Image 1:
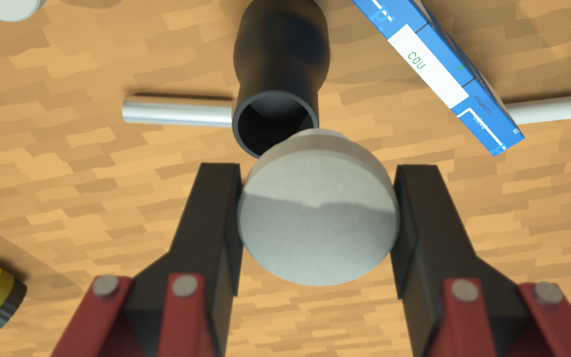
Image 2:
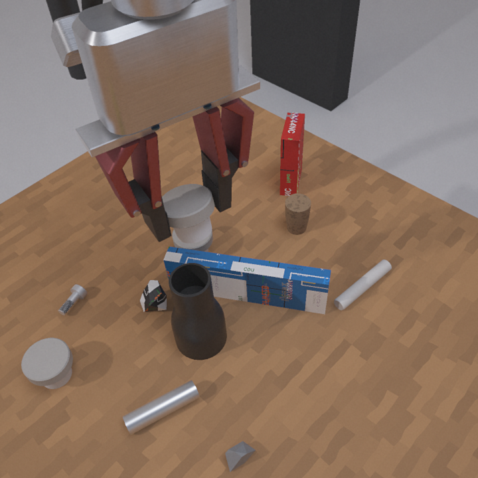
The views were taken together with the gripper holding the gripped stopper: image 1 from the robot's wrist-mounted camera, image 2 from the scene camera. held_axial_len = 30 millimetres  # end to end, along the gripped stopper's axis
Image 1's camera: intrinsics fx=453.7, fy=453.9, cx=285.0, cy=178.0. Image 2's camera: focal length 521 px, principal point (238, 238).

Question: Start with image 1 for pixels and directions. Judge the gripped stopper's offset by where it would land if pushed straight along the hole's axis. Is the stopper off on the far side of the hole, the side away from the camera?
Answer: No
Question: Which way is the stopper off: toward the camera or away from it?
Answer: Toward the camera, 11.0 mm.
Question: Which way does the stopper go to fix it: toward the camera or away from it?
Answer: Away from the camera, 11.0 mm.
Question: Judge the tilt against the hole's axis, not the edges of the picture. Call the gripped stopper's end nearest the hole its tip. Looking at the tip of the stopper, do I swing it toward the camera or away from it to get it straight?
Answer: Toward
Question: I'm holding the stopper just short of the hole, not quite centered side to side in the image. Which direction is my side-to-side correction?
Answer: Leftward.
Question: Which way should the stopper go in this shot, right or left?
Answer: It should go left.
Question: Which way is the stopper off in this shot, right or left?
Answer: It's off to the right.
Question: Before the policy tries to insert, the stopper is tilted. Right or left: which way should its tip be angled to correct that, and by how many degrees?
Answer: Left, 2 degrees
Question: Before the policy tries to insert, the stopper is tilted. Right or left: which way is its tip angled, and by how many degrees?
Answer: Right, 2 degrees
